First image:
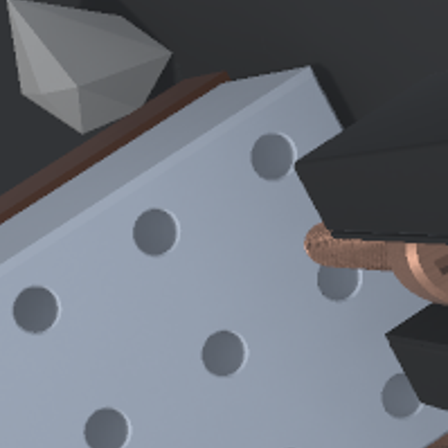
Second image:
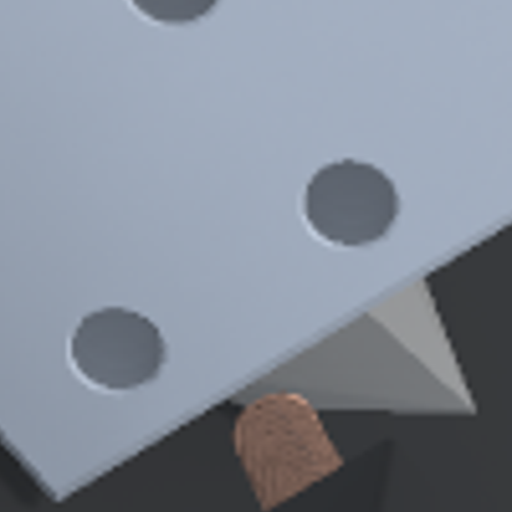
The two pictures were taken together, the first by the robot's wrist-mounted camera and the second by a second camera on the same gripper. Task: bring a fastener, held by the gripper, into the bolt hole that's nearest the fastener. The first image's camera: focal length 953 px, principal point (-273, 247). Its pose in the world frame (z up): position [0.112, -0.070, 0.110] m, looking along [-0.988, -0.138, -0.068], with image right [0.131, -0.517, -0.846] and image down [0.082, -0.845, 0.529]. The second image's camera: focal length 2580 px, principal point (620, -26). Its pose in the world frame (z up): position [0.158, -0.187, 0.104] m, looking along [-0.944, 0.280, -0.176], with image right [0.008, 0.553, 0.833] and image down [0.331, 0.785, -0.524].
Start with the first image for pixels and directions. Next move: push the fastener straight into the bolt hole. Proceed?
No. Tilt the fastener's tail end 19 degrees to the far side, pivoting on its tip. Shift the fastener 2.8 mm to the near side. Then push it straight in.
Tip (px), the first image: (328, 243)
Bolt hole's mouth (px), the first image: (156, 232)
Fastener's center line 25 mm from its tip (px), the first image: (424, 245)
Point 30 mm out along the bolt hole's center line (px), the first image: (284, 239)
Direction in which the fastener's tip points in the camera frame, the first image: [0.23, -0.01, 0.97]
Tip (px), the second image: (274, 428)
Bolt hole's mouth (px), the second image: (350, 206)
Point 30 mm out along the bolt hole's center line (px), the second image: (321, 396)
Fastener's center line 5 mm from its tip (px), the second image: (293, 467)
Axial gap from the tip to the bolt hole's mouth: 34.5 mm
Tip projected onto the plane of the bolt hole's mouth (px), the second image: (315, 203)
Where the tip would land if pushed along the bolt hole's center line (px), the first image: (172, 234)
